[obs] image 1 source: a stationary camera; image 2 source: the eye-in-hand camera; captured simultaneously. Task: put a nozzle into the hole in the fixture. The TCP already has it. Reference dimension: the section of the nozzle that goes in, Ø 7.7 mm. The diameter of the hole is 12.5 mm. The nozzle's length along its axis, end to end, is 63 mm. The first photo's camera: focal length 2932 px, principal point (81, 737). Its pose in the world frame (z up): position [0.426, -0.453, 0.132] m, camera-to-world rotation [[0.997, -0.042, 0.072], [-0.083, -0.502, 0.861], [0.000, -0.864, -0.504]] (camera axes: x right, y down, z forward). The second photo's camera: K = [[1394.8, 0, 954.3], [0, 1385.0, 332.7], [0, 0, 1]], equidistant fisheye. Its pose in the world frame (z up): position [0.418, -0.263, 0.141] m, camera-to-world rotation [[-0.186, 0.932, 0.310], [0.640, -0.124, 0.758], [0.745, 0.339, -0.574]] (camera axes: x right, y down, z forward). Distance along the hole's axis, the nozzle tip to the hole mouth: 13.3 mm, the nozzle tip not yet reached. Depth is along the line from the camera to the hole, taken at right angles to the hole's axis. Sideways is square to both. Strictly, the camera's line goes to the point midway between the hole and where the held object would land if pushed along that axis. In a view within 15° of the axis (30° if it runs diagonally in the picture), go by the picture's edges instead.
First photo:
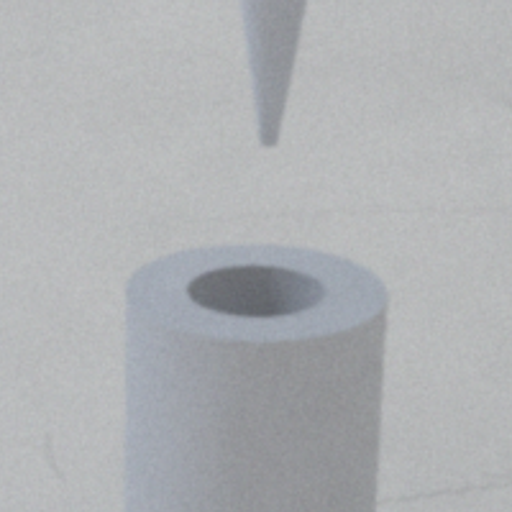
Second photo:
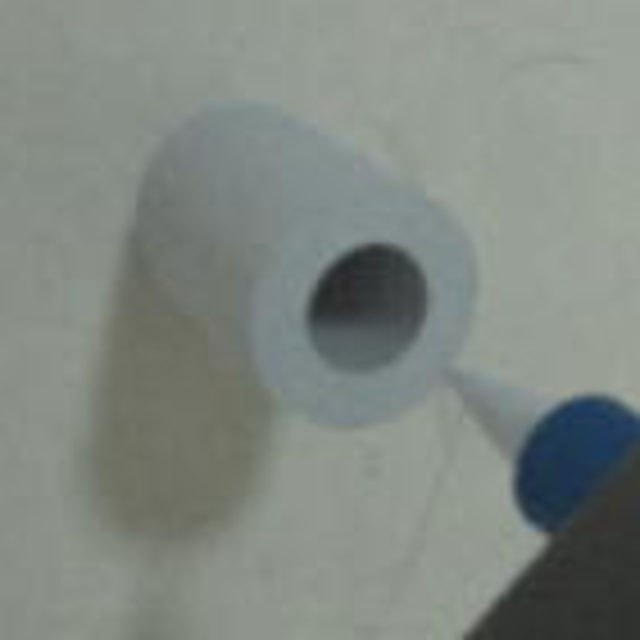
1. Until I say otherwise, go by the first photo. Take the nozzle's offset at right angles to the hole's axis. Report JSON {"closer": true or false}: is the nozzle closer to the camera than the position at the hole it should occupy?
{"closer": false}

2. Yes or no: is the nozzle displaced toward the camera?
No

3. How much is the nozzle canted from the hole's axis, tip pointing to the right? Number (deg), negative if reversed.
0

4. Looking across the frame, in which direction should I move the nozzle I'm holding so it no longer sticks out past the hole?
To the left.

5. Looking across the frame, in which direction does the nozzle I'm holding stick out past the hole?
To the right.

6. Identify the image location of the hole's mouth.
(256, 290)

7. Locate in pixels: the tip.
(268, 144)

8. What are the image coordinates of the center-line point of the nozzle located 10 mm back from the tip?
(272, 32)

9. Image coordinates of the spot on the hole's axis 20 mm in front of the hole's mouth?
(263, 73)

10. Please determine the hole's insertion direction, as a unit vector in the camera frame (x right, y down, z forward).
[0.00, 0.86, 0.50]

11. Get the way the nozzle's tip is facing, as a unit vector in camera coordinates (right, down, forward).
[0.00, 0.86, 0.51]

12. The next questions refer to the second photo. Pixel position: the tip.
(447, 369)

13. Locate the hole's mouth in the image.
(368, 309)

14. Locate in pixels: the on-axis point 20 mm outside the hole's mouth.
(480, 392)

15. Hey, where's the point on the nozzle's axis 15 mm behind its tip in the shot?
(544, 441)

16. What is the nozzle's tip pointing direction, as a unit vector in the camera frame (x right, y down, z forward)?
[-0.74, -0.34, 0.58]

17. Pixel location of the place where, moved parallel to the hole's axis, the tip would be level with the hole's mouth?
(376, 317)

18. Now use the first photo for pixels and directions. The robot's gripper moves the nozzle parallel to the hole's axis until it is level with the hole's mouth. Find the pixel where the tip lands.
(263, 287)
